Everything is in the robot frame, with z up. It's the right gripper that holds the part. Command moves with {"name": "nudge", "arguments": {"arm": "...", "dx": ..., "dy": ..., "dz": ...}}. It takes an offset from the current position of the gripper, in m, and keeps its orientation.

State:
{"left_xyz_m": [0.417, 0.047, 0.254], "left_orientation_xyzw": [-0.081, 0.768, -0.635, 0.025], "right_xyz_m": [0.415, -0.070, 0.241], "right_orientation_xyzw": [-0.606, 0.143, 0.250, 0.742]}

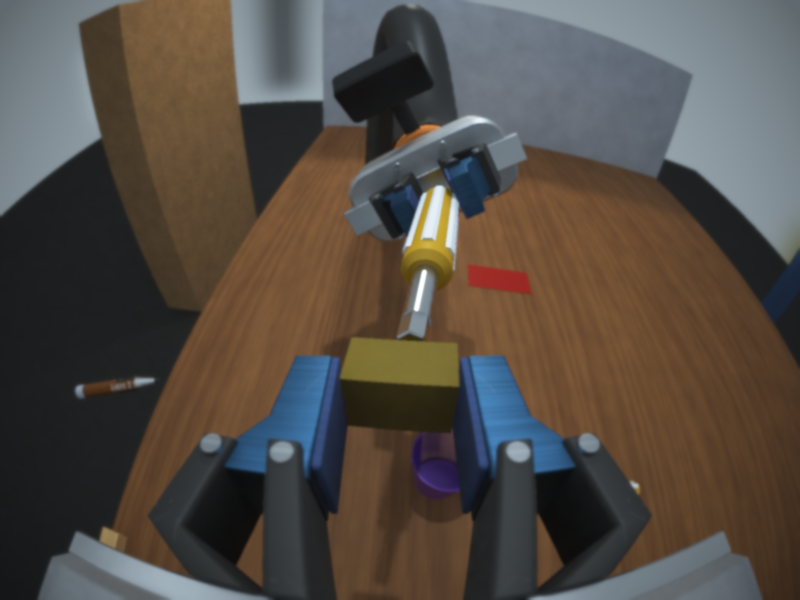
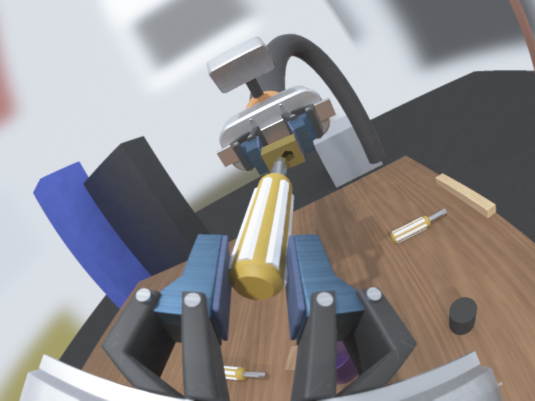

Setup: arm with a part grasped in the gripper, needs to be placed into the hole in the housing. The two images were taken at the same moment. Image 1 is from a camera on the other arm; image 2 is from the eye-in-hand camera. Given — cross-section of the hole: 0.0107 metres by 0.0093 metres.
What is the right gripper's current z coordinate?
0.241
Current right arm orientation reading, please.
[-0.606, 0.143, 0.250, 0.742]
